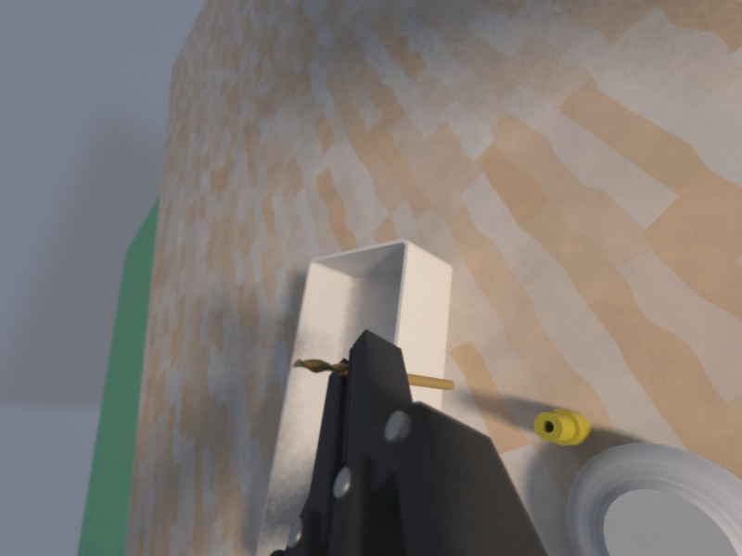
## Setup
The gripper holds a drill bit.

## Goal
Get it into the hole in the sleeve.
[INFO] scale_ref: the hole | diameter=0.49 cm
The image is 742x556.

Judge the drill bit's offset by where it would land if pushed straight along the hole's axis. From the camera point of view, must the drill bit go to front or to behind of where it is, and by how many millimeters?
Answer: To front, 12.0 mm

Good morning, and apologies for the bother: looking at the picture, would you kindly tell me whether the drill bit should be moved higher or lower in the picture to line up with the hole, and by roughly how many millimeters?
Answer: Lower, by 11.8 mm

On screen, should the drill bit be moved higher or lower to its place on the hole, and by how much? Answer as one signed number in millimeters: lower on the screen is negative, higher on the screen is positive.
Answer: -11.8 mm

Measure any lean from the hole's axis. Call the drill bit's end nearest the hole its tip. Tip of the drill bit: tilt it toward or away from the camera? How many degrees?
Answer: Away, 4°
